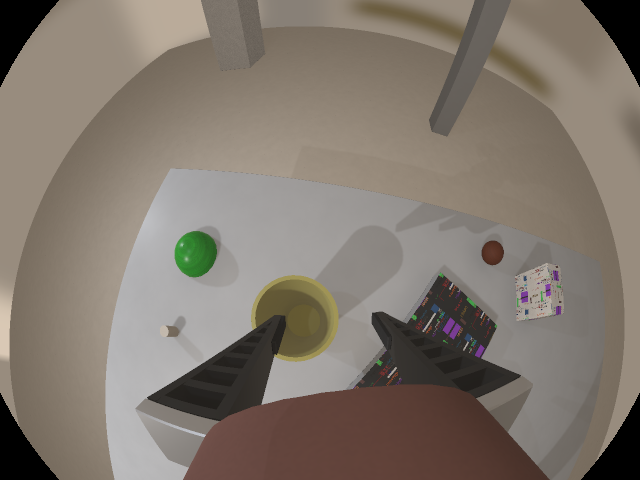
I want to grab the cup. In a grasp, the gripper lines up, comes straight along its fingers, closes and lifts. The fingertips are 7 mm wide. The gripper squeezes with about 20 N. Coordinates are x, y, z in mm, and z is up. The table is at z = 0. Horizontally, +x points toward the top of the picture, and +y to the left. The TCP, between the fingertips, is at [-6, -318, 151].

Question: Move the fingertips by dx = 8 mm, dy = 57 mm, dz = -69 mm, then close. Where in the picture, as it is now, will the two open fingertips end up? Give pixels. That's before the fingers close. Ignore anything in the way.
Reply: [238, 310] and [291, 312]

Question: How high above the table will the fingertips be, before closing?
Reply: 82 mm

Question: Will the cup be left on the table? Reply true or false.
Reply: false
